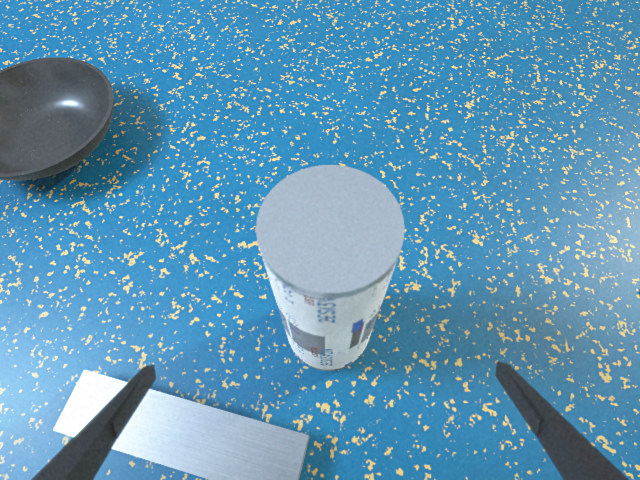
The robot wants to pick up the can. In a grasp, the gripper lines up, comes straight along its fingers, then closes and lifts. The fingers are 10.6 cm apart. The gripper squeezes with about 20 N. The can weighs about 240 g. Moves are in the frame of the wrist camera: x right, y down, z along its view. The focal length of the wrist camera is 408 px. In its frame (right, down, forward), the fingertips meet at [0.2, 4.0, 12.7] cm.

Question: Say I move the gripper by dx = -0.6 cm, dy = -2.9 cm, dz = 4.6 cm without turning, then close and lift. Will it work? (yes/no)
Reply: yes

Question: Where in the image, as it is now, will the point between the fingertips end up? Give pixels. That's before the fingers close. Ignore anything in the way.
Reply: [310, 267]
